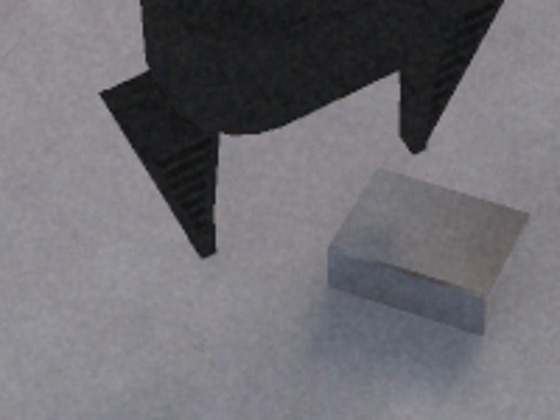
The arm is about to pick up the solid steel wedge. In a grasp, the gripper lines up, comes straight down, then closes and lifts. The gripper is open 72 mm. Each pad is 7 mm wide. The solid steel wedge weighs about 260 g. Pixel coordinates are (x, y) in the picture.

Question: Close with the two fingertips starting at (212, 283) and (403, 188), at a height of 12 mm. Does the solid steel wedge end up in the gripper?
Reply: No.
